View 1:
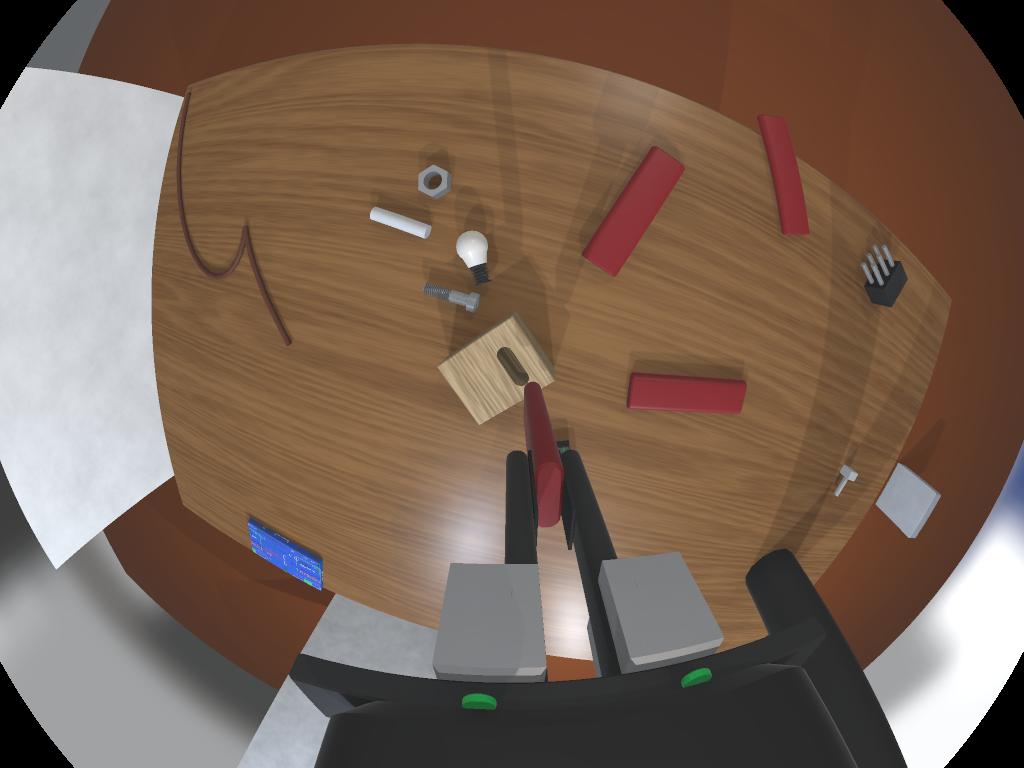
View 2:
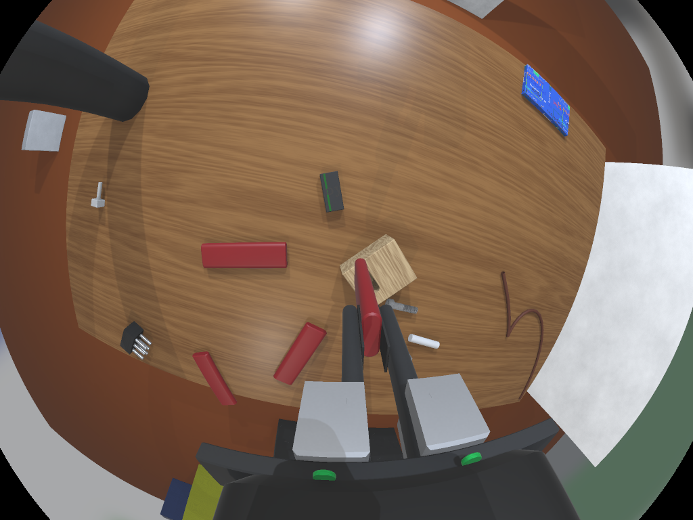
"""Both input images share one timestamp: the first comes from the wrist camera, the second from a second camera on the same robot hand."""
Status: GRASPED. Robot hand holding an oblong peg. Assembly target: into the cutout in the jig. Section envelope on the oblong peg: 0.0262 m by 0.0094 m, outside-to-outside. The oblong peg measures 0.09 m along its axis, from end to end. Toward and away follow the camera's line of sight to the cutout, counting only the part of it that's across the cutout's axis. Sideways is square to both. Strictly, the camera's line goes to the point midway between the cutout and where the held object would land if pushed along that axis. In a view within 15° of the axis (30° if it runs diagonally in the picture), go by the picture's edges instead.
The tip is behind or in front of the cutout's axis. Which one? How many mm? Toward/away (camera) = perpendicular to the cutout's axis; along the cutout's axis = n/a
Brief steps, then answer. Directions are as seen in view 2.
View 2: tip at [360, 273], cutout at [369, 281]
View 1: tip at [532, 403], cutout at [513, 366]
Let g be the gap along the axis, d the offset away from view 2's camera, and s the offset to the right in view 2
s ≈ -3.6 mm
In view 2 it looks -10.0 mm out along the axis: 0.39 g + 0.92 d + 0.02 s = -10.0
In view 1 it looks 15.8 mm out along the axis: 0.28 g - 0.65 d + 0.71 s = 15.8
Solving: g = 20.4 mm, d = -19.4 mm
So: in front, 19.4 mm
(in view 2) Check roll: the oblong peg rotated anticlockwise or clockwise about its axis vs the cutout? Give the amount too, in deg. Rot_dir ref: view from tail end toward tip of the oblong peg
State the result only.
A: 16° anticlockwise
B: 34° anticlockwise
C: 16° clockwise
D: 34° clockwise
D
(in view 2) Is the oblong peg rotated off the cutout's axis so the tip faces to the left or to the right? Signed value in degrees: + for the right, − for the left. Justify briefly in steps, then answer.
Tip at [360, 273]
50 mm back along its center line: [364, 300]
If it were straight, that would be at [373, 297]
The difference has a component of 8.5 px to the left
At about 1.61 px/mm, that's 8.5 / 1.61 = 5.3 mm
Its tail end leans asin(5.3 / 50) = 6° that way, so its tip points to the right
So: 6
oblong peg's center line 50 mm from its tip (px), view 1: [539, 443]
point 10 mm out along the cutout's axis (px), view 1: [511, 371]
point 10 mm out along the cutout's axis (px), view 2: [372, 285]
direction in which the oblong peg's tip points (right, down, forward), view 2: [0.00, -0.29, 0.96]
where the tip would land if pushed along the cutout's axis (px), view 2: [356, 266]
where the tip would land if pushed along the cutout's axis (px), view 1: [533, 391]
